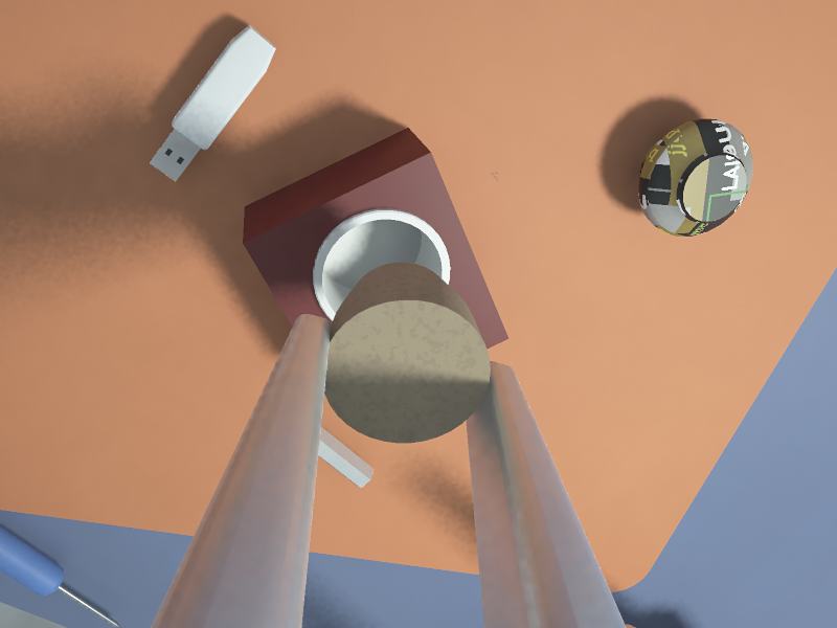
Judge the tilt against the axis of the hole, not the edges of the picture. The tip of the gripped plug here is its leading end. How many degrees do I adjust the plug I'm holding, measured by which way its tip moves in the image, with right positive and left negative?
-8.0°

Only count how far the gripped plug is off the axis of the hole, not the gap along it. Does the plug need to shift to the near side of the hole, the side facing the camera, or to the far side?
far

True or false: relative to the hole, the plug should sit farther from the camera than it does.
True
